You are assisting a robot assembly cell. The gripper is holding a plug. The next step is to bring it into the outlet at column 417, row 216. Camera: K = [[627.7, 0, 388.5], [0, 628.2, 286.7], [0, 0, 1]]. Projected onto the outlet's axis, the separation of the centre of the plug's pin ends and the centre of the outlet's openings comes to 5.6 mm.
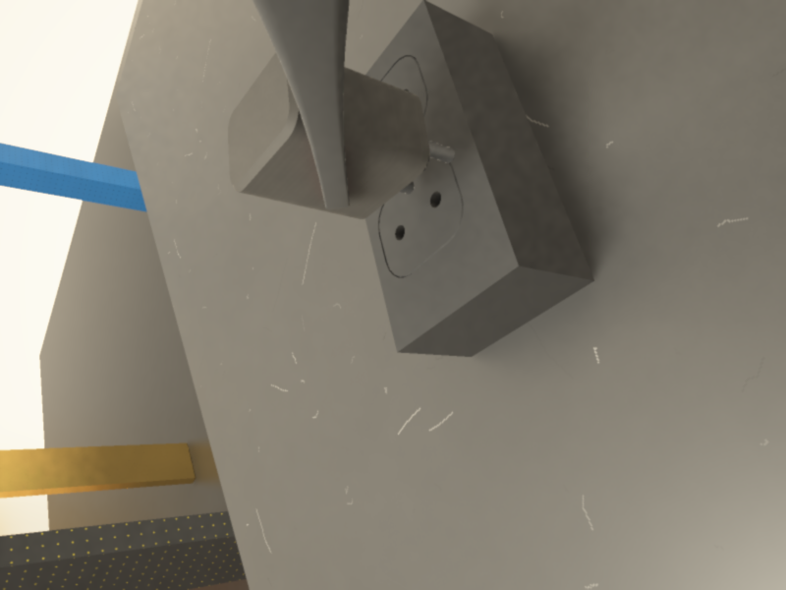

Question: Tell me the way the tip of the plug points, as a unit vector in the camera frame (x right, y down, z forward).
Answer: [0.80, 0.12, 0.59]
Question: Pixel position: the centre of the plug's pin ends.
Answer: x=430, y=172
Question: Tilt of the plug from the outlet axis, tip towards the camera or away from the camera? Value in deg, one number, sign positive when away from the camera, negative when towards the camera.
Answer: -0.5
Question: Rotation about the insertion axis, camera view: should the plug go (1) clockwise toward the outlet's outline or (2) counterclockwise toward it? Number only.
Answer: 2
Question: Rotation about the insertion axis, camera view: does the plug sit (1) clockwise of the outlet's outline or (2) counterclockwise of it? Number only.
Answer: 1
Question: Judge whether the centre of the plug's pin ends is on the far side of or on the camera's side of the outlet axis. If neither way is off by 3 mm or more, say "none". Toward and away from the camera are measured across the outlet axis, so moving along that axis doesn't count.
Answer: Camera's side
